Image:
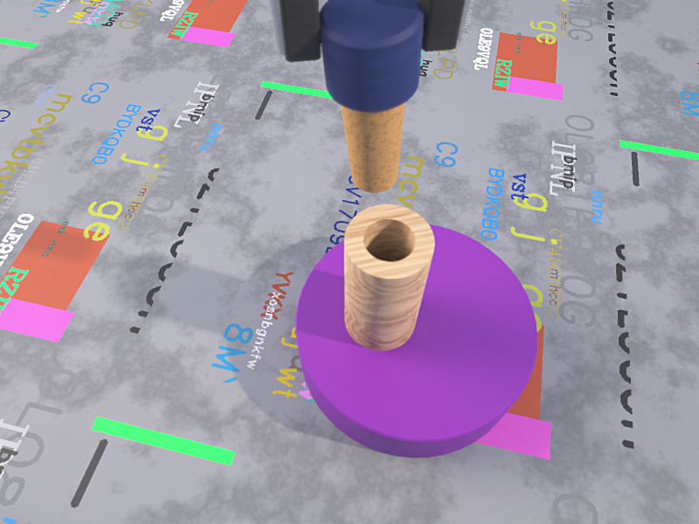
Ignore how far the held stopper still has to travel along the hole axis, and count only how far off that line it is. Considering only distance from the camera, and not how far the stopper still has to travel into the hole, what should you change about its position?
Move it closer to the camera
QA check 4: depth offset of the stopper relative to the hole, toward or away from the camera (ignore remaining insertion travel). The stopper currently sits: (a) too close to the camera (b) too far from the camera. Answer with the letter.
b
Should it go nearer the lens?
Yes
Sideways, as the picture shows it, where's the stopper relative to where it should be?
Too far left
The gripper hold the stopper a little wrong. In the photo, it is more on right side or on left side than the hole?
Left side
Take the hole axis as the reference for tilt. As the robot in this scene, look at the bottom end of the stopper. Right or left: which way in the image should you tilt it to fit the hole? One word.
left
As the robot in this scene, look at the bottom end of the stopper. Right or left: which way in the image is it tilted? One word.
right
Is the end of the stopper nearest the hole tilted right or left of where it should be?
right
